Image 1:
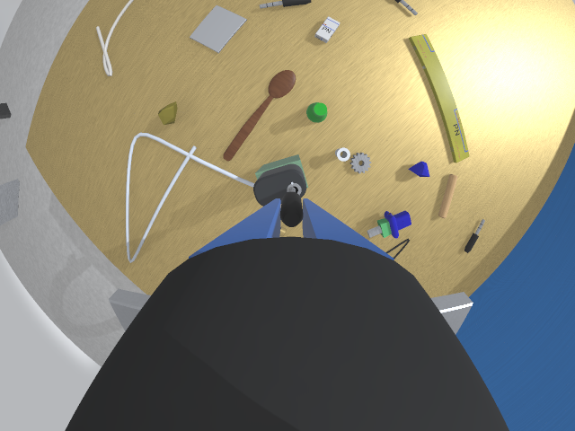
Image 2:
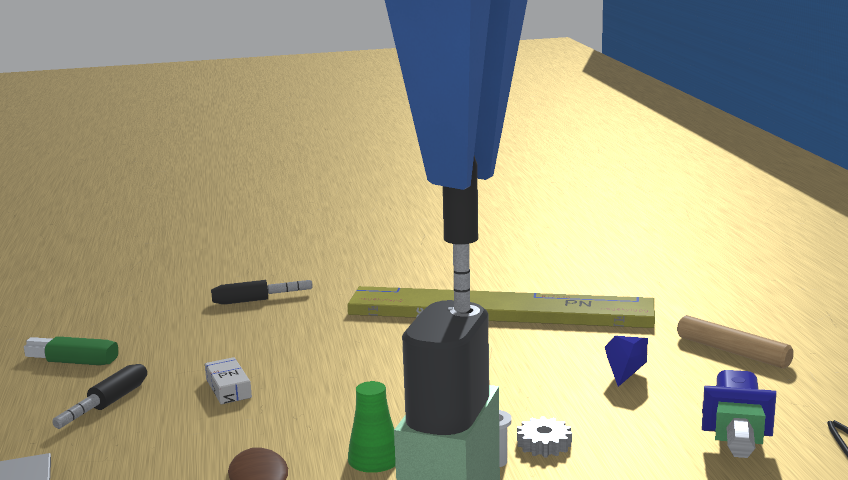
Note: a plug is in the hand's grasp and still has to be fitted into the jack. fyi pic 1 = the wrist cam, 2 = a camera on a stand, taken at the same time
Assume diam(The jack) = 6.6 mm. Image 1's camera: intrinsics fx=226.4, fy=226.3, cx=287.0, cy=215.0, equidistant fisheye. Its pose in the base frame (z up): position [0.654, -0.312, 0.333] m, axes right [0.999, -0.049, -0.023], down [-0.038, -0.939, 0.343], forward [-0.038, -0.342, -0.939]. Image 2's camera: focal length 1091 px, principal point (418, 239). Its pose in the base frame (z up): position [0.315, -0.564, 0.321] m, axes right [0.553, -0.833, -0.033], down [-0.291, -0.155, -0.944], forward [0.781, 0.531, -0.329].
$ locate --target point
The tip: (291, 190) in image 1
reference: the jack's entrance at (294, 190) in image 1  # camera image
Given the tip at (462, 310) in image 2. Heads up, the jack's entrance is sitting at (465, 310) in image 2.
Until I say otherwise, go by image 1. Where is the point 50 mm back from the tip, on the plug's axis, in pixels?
(291, 210)
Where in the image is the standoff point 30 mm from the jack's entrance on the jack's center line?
(294, 200)
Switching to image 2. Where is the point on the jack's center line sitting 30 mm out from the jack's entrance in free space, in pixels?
(463, 238)
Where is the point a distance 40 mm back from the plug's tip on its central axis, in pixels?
(460, 213)
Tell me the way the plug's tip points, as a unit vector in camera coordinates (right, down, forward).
[0.03, 0.94, 0.33]
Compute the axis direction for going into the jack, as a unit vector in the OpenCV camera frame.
[0.03, 0.94, 0.33]
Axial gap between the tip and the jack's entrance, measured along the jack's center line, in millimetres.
1 mm
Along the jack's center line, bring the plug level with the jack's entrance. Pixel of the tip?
(462, 312)
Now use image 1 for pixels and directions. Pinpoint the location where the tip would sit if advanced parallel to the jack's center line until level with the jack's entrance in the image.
(291, 190)
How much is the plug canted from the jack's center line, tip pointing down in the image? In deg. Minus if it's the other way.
0
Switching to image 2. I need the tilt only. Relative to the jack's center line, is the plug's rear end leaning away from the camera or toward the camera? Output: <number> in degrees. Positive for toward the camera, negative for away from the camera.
0
